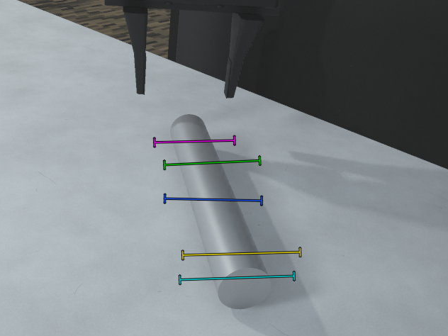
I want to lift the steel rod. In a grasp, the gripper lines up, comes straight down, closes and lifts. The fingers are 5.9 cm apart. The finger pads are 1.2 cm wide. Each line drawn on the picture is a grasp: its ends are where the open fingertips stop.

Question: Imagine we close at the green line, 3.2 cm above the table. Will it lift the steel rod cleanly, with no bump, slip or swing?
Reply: No
